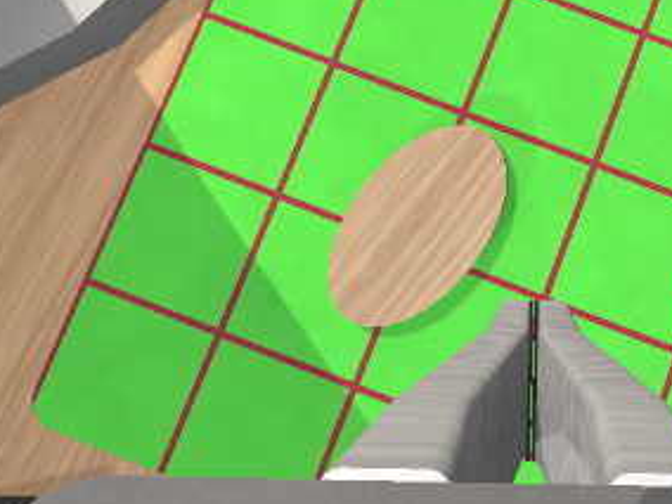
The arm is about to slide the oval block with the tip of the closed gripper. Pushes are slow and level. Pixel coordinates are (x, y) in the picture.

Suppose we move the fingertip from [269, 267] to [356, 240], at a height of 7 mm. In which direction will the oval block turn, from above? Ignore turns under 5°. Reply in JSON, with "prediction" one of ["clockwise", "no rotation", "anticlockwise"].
{"prediction": "no rotation"}
